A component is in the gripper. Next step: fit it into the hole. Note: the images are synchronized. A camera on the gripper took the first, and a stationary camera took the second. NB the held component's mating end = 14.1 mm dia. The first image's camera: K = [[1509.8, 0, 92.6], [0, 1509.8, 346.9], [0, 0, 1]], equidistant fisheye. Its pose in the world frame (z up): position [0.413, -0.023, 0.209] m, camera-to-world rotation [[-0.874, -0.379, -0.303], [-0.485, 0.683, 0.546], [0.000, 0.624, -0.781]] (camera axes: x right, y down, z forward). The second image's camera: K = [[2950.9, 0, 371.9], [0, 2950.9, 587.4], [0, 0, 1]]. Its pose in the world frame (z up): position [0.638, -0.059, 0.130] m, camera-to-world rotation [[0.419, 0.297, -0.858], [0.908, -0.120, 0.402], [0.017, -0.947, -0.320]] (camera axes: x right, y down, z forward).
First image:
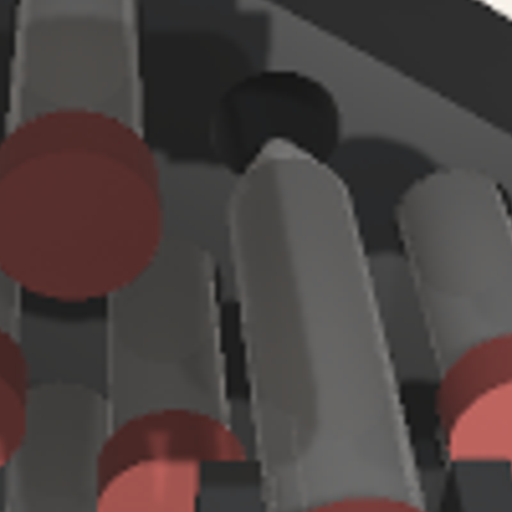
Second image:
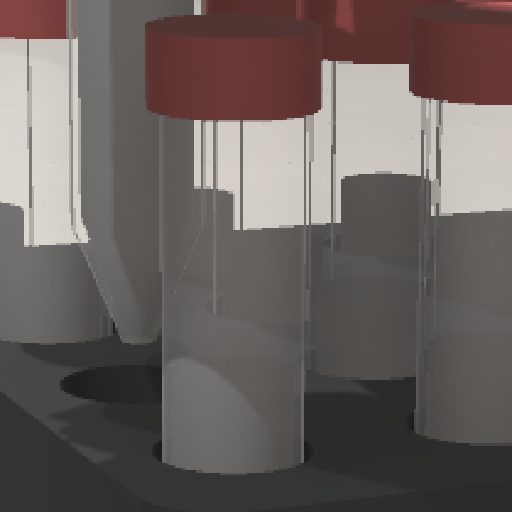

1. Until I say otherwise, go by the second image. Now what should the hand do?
It's lined up and straight, so slide it straight in.
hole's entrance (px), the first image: (275, 128)
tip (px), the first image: (277, 151)
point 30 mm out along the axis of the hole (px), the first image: (303, 270)
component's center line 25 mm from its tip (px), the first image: (301, 273)
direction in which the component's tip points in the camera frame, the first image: [0.00, -0.63, 0.78]
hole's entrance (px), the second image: (134, 384)
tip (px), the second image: (138, 340)
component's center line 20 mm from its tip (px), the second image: (137, 154)
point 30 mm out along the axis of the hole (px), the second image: (132, 105)
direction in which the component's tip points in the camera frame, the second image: [-0.02, 0.95, 0.31]
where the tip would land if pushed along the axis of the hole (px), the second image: (138, 383)
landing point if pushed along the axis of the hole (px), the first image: (273, 131)

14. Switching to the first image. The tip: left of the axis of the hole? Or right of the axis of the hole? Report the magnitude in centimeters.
0.0 cm

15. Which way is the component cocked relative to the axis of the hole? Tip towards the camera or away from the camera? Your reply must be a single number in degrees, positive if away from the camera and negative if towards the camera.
0
